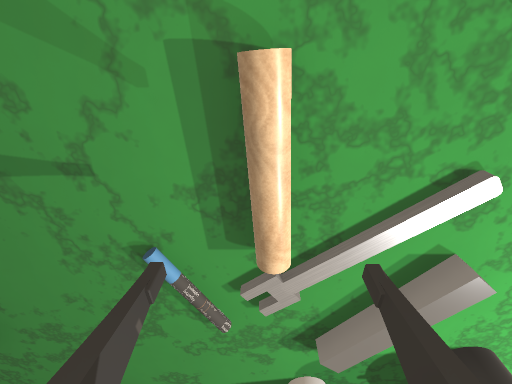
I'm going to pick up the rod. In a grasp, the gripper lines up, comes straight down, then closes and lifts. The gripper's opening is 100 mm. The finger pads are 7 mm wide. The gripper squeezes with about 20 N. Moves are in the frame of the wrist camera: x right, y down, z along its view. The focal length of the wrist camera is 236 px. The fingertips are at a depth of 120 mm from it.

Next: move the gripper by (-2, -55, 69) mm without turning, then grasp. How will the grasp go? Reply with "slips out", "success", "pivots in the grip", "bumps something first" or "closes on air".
success

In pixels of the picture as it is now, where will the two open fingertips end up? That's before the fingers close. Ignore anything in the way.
(196, 172) and (321, 172)

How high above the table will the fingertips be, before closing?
15 mm

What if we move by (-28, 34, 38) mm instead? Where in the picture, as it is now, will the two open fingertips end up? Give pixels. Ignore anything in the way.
(145, 300) and (294, 302)

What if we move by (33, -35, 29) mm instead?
(234, 199) and (394, 199)
